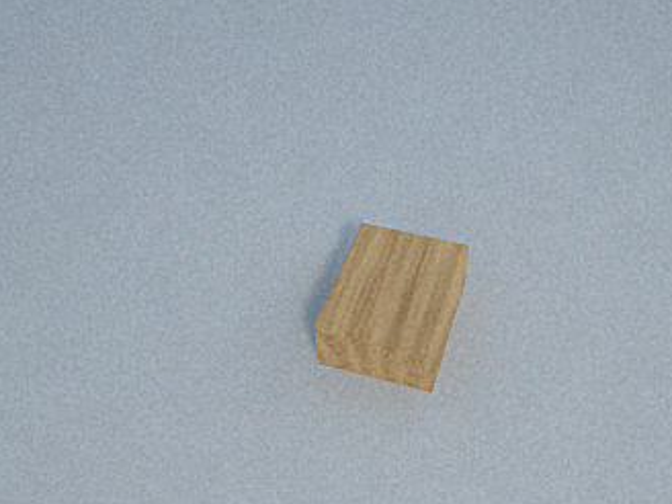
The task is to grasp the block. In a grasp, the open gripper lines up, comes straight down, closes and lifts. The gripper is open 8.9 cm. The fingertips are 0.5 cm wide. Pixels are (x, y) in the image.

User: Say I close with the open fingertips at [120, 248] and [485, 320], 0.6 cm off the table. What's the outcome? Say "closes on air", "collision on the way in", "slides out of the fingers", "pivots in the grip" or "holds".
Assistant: holds
